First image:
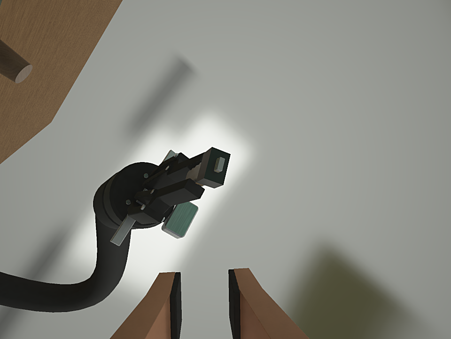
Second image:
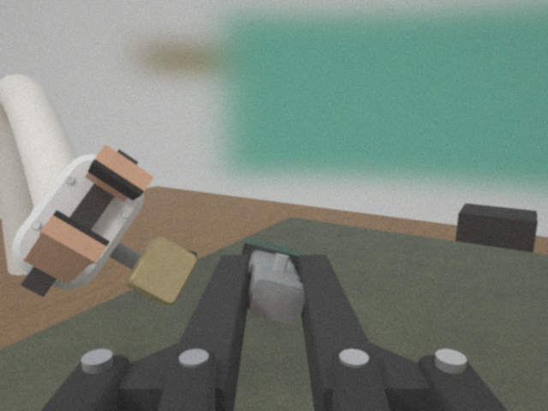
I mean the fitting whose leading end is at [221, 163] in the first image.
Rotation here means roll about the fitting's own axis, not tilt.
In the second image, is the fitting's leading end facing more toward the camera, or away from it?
Away
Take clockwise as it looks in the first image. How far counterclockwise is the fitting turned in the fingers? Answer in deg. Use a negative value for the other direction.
15
